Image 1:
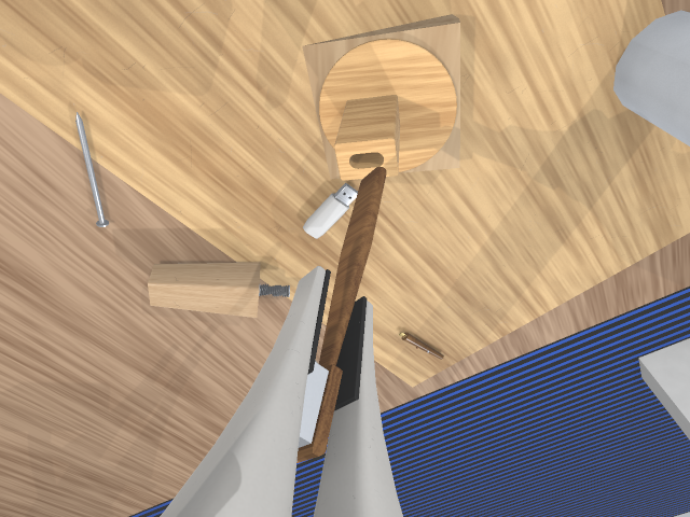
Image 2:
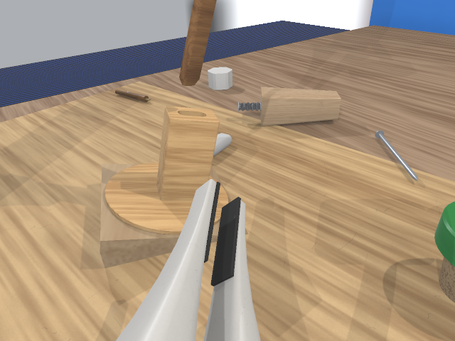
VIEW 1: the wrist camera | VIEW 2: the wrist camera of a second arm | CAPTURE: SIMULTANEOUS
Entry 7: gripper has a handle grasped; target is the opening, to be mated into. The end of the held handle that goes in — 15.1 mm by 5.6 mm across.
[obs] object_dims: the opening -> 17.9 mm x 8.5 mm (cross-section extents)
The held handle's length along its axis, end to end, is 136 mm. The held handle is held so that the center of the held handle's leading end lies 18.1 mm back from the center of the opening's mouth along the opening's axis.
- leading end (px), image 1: (374, 173)
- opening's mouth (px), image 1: (366, 160)
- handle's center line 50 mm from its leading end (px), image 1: (358, 240)
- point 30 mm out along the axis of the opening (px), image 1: (361, 192)
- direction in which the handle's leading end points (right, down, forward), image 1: [0.18, -0.66, 0.73]
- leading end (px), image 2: (188, 84)
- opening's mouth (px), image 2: (192, 113)
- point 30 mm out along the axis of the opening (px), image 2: (199, 64)
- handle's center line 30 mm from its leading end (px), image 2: (199, 30)
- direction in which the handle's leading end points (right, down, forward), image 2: [-0.25, 0.87, 0.43]
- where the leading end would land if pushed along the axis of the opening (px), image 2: (184, 114)
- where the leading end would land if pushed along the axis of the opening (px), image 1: (376, 155)
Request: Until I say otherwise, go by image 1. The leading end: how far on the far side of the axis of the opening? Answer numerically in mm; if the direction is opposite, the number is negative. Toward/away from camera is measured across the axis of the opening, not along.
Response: -3.9
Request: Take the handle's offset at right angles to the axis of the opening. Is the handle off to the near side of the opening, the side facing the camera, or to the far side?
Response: near
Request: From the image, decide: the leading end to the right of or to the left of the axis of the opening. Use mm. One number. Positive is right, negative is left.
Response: 4.8
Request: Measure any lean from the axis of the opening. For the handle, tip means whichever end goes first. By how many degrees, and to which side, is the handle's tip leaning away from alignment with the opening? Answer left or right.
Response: 4 degrees, right
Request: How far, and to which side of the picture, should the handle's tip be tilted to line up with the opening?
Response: 4° to the left
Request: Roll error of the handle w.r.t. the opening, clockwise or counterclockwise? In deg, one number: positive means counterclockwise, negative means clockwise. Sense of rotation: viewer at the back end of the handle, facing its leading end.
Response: 38
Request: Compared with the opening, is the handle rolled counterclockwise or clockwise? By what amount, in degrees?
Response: counterclockwise, 38°
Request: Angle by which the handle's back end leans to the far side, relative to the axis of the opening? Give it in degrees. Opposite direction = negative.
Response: 1
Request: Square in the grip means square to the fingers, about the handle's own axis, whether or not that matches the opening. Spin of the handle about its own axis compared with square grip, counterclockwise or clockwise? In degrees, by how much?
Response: 0°
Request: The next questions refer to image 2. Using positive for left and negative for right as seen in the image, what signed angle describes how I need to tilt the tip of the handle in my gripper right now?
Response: -4°
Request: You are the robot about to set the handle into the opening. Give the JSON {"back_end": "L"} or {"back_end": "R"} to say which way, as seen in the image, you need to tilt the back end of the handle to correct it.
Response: {"back_end": "L"}
